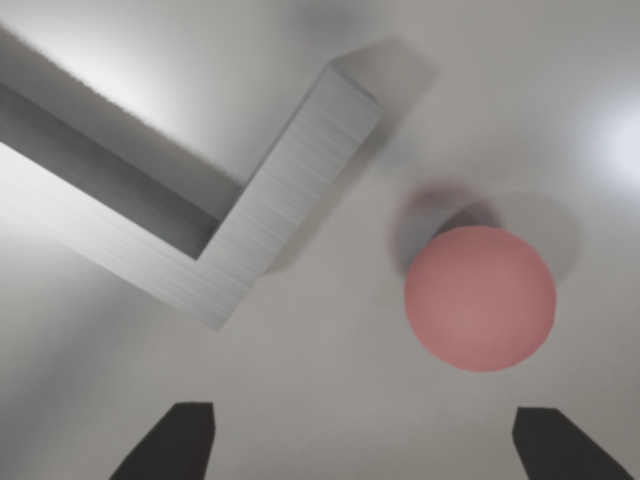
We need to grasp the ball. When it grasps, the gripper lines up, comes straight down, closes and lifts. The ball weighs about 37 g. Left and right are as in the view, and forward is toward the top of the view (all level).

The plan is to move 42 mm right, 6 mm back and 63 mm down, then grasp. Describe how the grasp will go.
It's held firmly, and lifts cleanly.

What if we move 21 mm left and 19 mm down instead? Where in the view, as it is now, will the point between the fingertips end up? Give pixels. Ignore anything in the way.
[272, 357]
